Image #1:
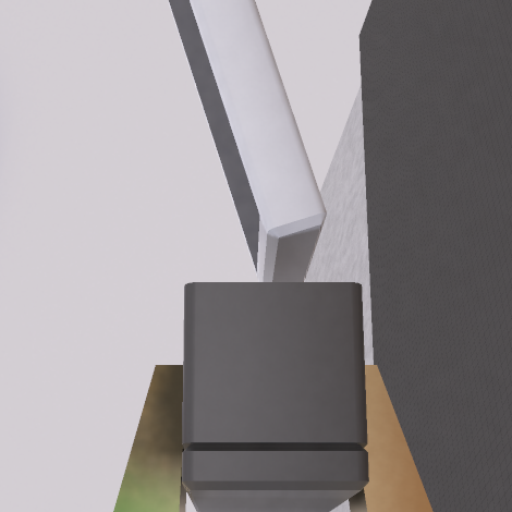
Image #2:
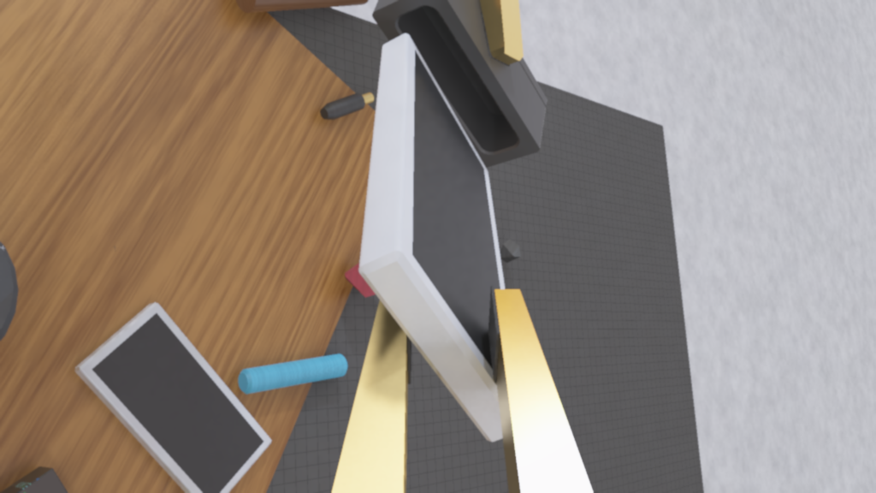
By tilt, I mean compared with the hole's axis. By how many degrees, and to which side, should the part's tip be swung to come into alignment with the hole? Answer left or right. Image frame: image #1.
17 degrees, left
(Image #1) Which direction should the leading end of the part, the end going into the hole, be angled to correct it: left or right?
left
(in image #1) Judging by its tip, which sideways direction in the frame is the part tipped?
Right
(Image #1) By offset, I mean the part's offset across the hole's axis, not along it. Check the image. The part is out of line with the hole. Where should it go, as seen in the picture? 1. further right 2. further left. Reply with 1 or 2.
2
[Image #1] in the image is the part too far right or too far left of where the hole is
too far right
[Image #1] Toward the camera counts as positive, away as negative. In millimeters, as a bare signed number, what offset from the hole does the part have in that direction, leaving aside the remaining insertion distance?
2
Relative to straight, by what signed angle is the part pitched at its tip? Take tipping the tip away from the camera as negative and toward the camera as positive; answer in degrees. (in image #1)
-8°
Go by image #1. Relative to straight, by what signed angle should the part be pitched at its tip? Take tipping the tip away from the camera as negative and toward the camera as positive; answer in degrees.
+8°
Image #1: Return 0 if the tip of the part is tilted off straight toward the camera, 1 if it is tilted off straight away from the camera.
1
